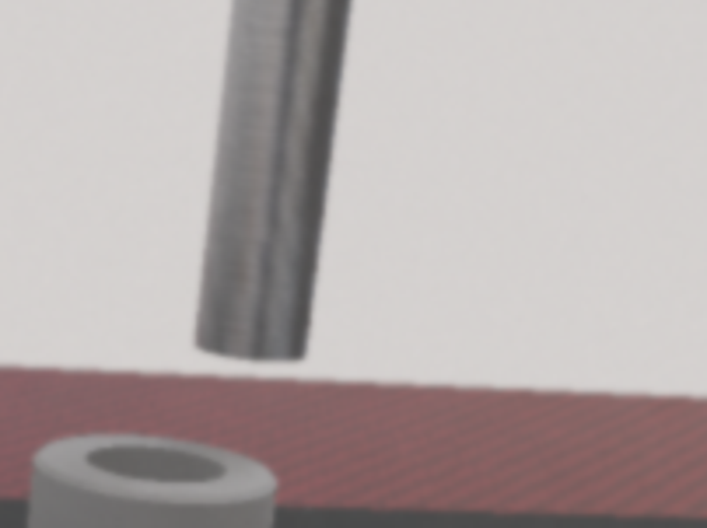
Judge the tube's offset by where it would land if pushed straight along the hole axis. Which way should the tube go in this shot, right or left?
It should go left.
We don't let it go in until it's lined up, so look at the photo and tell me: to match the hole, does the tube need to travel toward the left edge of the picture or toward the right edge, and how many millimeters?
Toward the left edge, 5 mm
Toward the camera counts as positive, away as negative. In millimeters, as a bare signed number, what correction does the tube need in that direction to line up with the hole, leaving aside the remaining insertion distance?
7
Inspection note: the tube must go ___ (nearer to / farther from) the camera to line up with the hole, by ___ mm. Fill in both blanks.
Nearer to, 7 mm
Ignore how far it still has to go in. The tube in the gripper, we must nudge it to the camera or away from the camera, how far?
To the camera, 7 mm.
